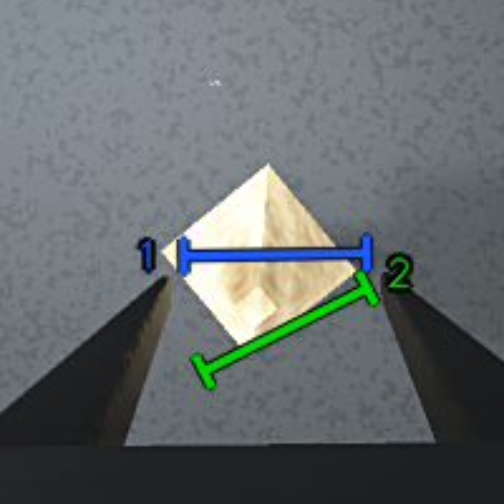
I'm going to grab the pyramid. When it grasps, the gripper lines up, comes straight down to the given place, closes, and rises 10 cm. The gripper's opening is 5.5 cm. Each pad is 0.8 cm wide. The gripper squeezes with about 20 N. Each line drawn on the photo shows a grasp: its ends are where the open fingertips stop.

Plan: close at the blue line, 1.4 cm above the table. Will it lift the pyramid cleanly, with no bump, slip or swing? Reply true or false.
false
